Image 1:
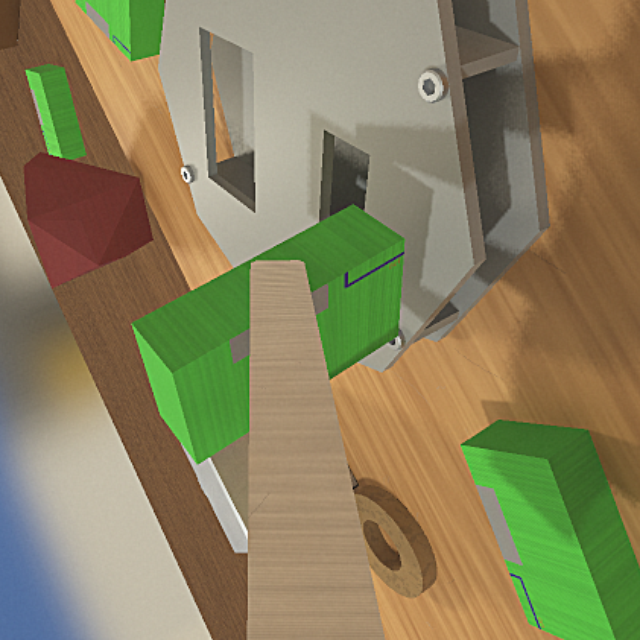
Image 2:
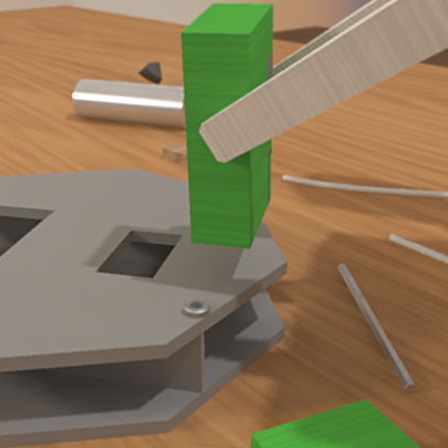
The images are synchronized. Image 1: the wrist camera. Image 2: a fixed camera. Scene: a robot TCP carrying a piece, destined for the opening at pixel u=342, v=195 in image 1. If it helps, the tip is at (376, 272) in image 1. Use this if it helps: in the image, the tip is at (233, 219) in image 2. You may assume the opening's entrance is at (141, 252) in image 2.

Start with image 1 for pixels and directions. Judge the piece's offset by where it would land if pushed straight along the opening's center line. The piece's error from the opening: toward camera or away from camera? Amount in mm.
Toward camera, 19.1 mm.

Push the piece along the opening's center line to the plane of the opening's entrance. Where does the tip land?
(420, 251)

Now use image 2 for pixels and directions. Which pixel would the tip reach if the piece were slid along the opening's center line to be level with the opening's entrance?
(232, 263)

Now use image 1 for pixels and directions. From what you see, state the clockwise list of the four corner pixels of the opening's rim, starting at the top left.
(323, 129), (369, 155), (359, 259), (318, 229)

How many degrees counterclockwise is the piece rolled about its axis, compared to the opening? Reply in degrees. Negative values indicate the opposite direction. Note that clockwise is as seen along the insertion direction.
-1

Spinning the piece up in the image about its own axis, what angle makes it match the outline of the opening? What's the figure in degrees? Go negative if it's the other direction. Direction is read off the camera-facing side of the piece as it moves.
+1

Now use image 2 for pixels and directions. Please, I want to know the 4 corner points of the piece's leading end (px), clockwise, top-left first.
(218, 194), (270, 198), (249, 249), (191, 243)

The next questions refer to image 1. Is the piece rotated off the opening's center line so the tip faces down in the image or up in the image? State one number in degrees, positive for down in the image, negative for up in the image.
-5

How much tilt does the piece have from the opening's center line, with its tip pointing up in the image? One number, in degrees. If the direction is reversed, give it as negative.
+5

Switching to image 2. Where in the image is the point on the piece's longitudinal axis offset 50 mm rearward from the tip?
(229, 35)

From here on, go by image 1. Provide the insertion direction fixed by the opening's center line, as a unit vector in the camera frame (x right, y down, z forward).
[0.84, -0.36, 0.42]

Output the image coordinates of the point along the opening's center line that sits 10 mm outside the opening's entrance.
(311, 208)

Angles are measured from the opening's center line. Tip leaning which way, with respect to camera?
Toward the camera.

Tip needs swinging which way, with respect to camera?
Away from the camera.

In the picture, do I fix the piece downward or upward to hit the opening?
Fix it upward in the picture.

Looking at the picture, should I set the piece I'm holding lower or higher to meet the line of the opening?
higher

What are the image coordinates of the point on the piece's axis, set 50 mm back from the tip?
(183, 385)

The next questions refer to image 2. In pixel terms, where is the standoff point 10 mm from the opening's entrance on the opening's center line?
(139, 220)

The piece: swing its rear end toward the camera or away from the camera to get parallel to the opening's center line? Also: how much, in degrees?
away, 6 degrees

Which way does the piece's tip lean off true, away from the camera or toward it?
Away
